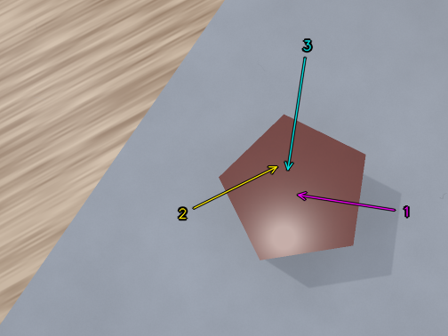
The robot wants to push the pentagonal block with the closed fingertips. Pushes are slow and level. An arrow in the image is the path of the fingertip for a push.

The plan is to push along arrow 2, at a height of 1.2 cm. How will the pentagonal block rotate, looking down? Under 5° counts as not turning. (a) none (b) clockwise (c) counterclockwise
b
